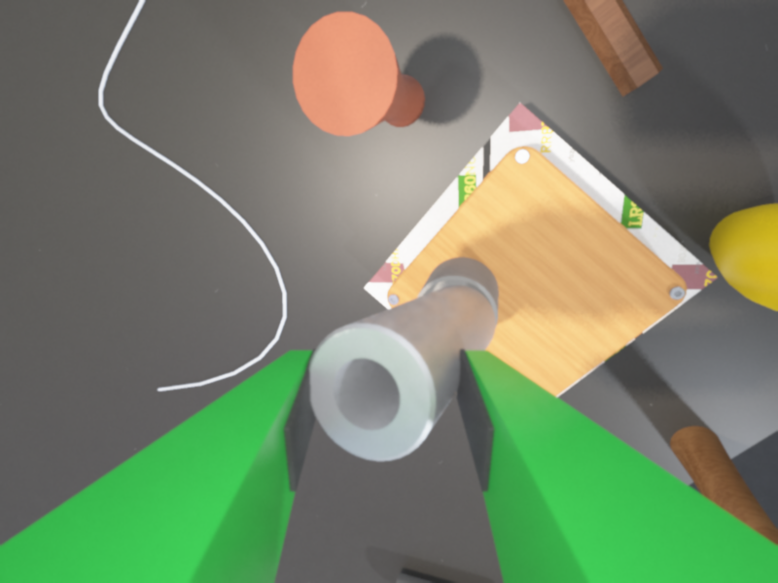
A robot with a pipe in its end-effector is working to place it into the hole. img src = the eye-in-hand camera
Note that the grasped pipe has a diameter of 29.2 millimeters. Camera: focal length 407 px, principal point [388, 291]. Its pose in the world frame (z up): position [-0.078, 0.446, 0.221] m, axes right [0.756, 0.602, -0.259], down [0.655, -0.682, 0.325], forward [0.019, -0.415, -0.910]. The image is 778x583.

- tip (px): [457, 322]
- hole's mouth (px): [454, 315]
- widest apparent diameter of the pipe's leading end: 75 px
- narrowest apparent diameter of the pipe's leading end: 71 px
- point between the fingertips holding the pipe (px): [389, 373]
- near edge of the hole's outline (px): [464, 281]
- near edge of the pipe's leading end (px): [468, 287]
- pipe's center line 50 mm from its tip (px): [416, 354]
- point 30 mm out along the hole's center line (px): [444, 349]
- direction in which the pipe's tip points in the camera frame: [0.38, -0.11, 0.92]
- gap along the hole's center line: 5.4 mm
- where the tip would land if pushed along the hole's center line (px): [459, 316]
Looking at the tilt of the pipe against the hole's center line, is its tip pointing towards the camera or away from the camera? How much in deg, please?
away, 10°
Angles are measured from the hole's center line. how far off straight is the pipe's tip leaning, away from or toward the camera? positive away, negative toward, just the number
+10°
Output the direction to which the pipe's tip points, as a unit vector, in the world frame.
[0.23, -0.08, -0.97]
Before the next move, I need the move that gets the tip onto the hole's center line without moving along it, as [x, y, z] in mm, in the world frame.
[-1.6, -0.8, 0.0]
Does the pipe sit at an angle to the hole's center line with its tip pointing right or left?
right
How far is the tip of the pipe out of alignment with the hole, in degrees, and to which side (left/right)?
10 degrees, right
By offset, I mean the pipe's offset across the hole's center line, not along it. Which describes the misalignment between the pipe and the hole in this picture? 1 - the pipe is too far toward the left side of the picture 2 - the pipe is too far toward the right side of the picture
2
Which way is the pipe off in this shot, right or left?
It's off to the right.
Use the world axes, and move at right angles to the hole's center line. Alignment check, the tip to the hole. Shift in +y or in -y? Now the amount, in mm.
-y, 0.8 mm
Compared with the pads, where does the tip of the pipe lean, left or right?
right
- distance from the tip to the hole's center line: 1.8 mm
